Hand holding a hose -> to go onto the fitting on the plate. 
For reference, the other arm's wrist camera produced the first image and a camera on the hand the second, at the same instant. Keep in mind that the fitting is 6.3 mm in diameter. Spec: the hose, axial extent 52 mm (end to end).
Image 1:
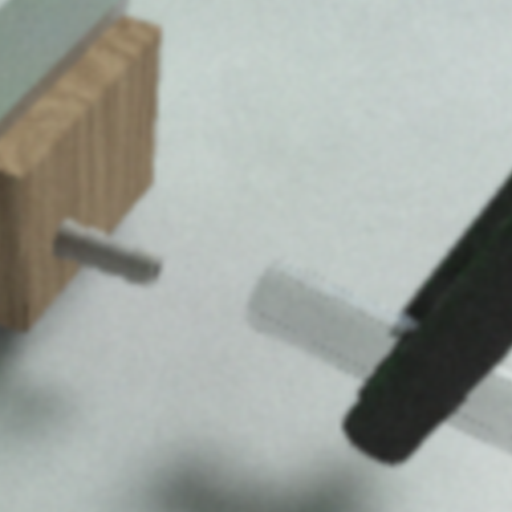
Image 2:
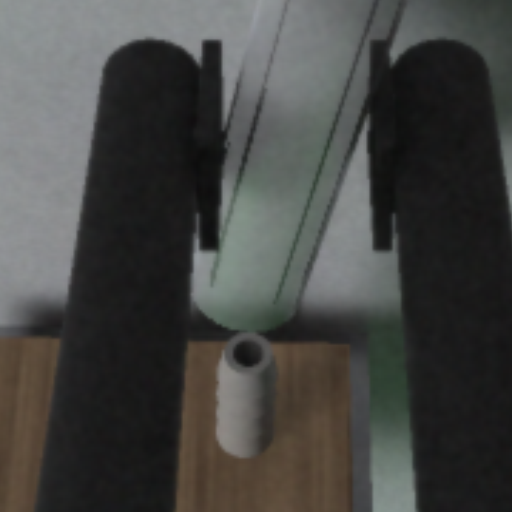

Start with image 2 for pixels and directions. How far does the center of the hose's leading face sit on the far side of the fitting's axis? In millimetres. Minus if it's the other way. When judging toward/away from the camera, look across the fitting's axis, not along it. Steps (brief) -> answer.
Image 2: leading end at x=245, y=283, fitting at x=248, y=353
Image 1: leading end at x=264, y=292, fitting at x=156, y=271
Let g be the gap along the axis, d the offset away from image 2's camera, and s the offset to the right in image 2
s ≈ -0.5 mm
In image 2 it looks 6.4 mm out along the axis: 0.5 g + 0.87 d = 6.4
In image 1 it looks 16.2 mm out along the axis: 0.95 g + 0.22 d - 0.24 s = 16.2
Solving: g = 17.6 mm, d = -2.7 mm
So: -2.7
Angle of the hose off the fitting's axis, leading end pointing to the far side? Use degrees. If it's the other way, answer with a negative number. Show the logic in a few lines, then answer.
If it were straight, the hose would be seen about 32° from end-on
It's seen about 33° from end-on
Its rear end leans 33 - 32 = 1° to the far side, so its leading end points to the near side
So: -1
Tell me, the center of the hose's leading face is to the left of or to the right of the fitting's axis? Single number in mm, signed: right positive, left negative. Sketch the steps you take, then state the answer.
Leading end at x=245, y=283, fitting at x=248, y=353
Gap along the axis ≈ 17.7 mm
Pushed straight on, it lands at x=242, y=377
Its miss has a component of 5.1 px left
Scale that way ≈ 9.99 px/mm
Offset = 5.1 / 9.99 = 0.5 mm
So: -0.5
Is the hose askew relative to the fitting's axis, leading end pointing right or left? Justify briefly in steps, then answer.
Leading end at x=245, y=283
30 mm back along its center line: x=306, y=84
If it were straight, that would be at x=252, y=81
The difference has a component of 53.8 px right
At about 12.61 px/mm, that's 53.8 / 12.61 = 4.3 mm
Its rear end leans asin(4.3 / 30) = 8° that way, so its leading end points left
So: Left
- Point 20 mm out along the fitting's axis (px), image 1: x=275, y=314
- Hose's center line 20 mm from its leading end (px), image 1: x=384, y=349
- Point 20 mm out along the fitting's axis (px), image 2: x=252, y=243
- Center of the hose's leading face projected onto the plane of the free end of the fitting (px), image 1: x=158, y=255
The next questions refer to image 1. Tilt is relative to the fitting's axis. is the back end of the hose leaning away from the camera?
no
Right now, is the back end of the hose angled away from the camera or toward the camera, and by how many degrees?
Toward the camera, 6 degrees
